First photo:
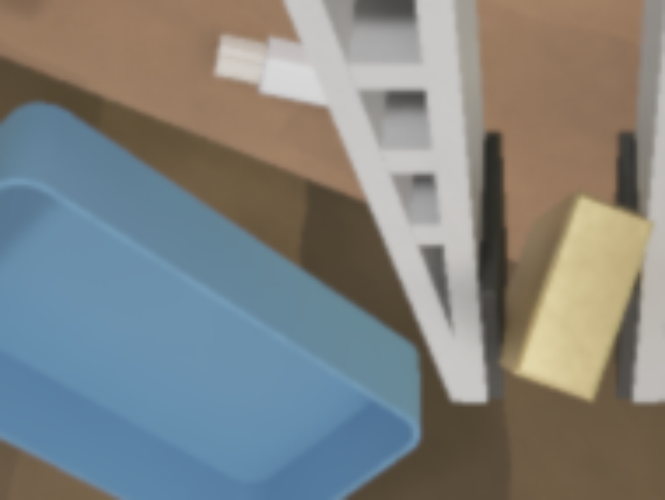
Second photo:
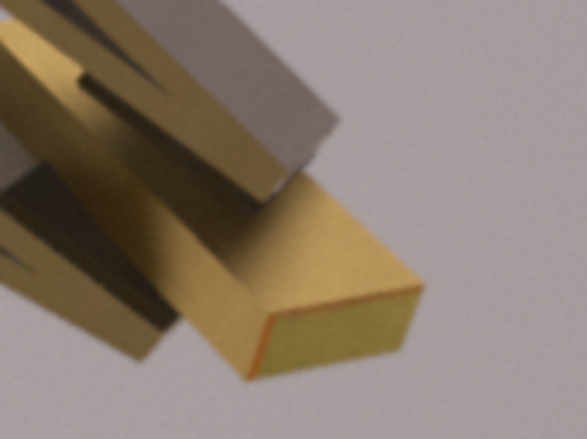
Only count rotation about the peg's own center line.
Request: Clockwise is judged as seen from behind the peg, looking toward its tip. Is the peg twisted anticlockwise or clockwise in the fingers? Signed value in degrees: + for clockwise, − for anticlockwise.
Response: 19.5
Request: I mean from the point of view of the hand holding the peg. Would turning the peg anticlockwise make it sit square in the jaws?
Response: Yes
